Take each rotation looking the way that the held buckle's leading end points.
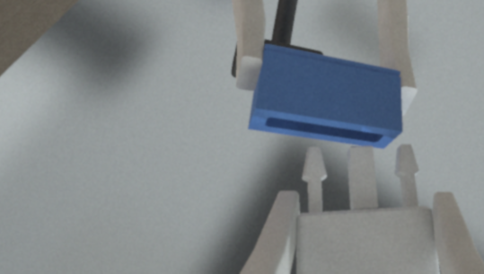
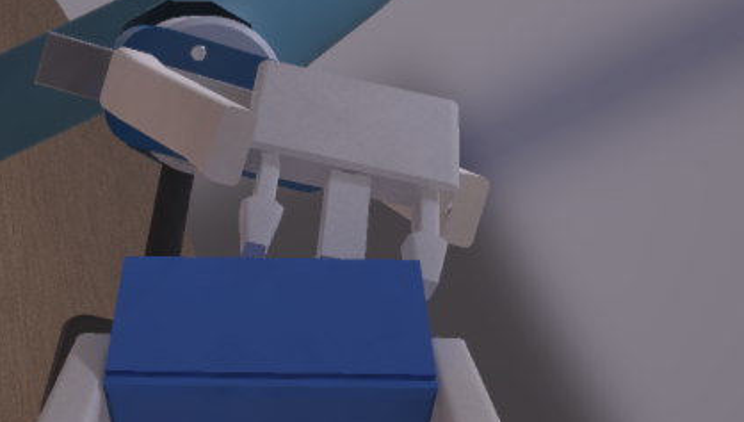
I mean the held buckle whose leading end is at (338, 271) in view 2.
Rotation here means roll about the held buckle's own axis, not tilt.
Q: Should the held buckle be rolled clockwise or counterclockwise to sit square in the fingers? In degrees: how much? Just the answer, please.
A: 11° counterclockwise
